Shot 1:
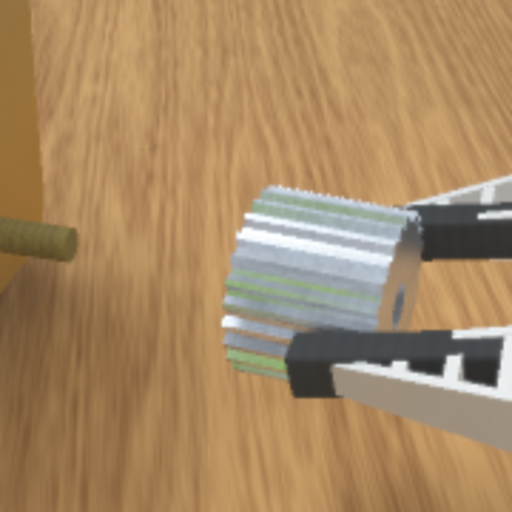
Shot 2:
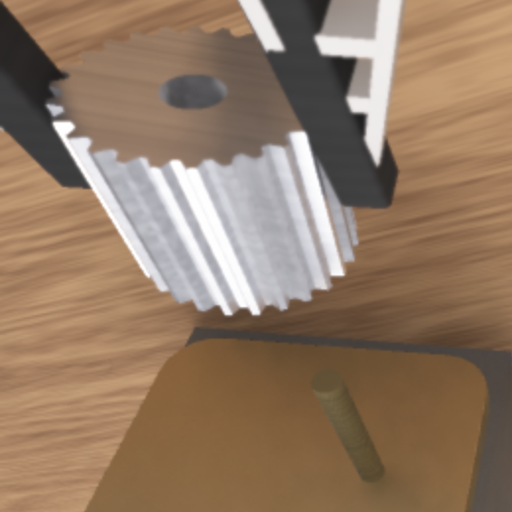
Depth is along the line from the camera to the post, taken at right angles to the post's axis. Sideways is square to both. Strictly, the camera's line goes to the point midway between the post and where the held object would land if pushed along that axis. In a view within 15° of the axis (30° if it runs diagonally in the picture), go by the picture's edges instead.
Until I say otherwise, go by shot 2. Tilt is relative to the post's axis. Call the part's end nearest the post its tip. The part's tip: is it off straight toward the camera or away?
Away, by 3°.
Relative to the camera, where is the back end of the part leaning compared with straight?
Toward the camera
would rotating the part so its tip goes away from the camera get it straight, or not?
no
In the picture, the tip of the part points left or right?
left
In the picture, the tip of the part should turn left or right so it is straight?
right
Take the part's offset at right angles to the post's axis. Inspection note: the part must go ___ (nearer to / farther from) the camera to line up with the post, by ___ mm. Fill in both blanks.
Nearer to, 2.6 mm
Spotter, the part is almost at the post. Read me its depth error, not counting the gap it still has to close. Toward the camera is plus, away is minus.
-2.6 mm
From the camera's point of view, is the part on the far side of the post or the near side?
The far side
